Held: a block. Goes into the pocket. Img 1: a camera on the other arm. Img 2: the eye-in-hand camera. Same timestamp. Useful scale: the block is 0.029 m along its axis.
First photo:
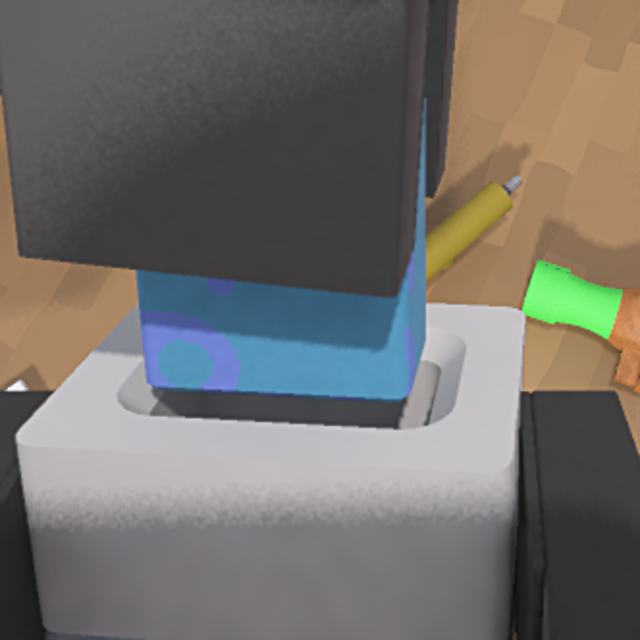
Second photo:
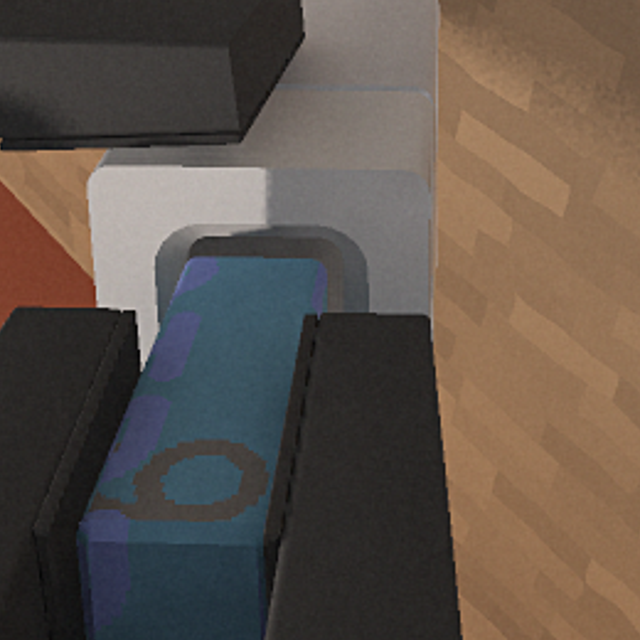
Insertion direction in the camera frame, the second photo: [0.03, -0.32, 0.95]
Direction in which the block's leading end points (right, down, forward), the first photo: [-0.01, 0.95, 0.30]
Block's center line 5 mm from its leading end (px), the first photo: (289, 306)
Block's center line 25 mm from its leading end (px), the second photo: (195, 627)
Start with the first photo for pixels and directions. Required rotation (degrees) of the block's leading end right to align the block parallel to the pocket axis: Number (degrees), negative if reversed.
0
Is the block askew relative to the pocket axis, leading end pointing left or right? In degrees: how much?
0 deg
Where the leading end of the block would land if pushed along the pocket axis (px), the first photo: (292, 368)
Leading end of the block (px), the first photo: (292, 366)
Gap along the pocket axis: 0.0 cm
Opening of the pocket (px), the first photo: (300, 367)
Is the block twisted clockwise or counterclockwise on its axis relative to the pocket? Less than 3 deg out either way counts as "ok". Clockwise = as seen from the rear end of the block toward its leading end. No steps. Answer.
ok
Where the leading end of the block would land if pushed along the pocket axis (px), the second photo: (261, 368)
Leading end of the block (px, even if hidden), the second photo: (261, 369)
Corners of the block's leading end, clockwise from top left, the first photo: (197, 334), (417, 345), (400, 403), (156, 389)
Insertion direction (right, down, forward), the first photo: [-0.01, 0.96, 0.30]
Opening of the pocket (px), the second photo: (265, 374)
